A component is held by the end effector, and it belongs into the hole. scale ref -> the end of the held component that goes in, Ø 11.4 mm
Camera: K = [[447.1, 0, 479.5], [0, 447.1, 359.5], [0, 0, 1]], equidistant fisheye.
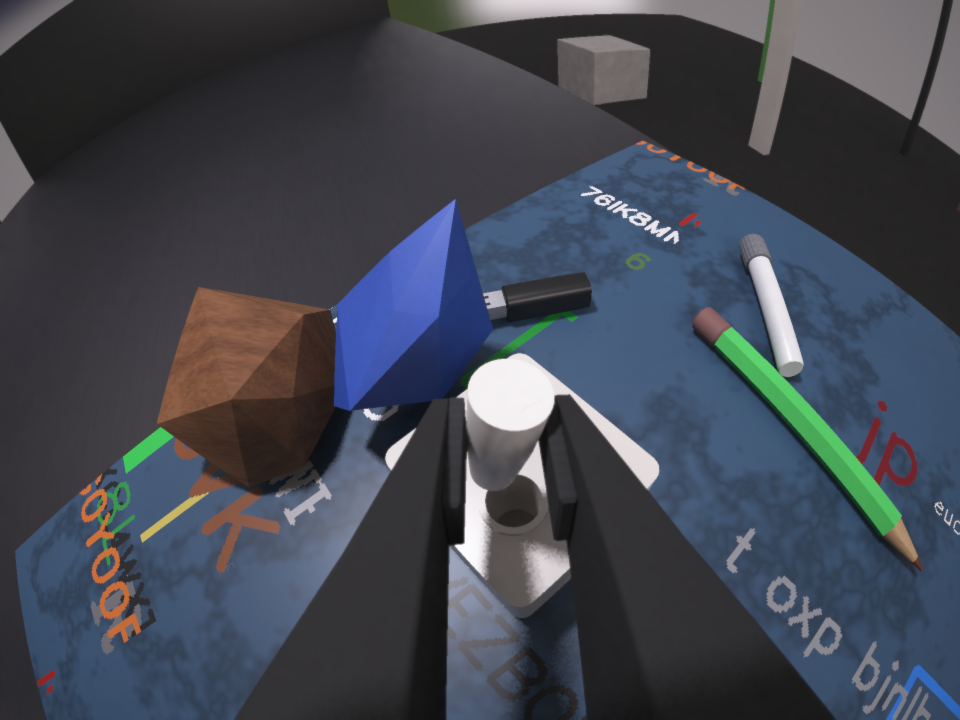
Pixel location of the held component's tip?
(492, 469)

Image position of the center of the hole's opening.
(513, 500)

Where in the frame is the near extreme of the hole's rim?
(517, 526)

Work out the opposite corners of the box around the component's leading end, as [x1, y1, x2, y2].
[469, 449, 515, 491]

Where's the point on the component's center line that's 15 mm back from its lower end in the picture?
(502, 428)

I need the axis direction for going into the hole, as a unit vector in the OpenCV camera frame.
[0.10, 0.61, 0.79]

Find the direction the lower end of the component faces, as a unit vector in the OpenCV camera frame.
[-0.08, 0.63, 0.77]

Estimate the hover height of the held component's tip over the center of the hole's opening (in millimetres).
14.2

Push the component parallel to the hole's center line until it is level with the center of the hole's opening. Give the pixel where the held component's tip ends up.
(497, 495)

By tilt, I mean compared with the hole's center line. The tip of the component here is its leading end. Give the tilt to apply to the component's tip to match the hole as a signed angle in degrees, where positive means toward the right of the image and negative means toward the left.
+10°

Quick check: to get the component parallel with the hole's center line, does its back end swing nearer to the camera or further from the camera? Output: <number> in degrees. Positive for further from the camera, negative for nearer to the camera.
-1

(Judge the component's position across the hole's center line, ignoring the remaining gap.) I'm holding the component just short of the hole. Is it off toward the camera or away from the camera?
It's off away from the camera.

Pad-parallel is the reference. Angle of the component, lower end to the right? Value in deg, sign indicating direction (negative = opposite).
-6
